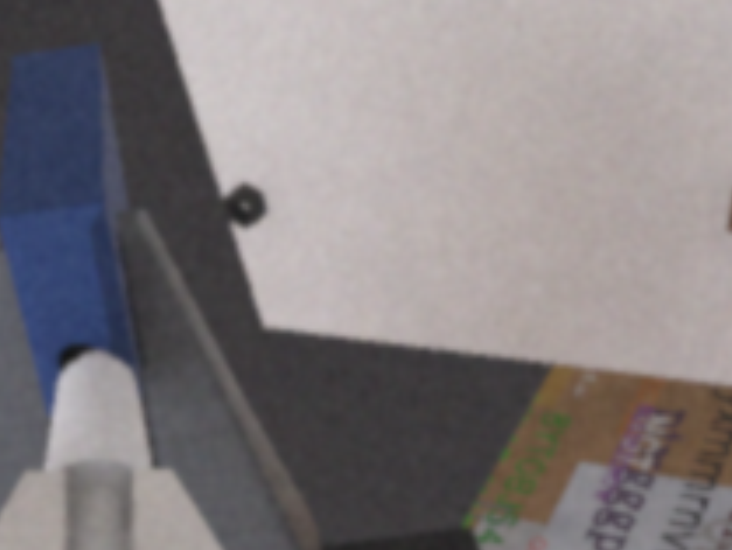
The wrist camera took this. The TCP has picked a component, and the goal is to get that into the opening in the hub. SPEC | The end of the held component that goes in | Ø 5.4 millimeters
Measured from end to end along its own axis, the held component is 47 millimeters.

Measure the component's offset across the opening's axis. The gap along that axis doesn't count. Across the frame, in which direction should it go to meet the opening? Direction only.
left

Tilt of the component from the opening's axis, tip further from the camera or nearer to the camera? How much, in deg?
0 deg

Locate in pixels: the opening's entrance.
(79, 360)

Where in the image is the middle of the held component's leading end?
(96, 365)

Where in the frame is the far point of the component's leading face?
(97, 380)

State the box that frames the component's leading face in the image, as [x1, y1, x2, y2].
[77, 350, 116, 380]

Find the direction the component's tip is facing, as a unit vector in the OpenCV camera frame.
[-0.06, -0.66, 0.75]

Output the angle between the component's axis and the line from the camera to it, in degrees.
37

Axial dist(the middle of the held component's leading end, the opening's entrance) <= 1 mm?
yes

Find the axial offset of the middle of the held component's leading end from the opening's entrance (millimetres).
0.2

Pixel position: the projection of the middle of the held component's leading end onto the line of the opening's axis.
(79, 361)

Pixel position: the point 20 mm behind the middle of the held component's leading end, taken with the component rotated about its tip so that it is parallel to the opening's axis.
(98, 460)
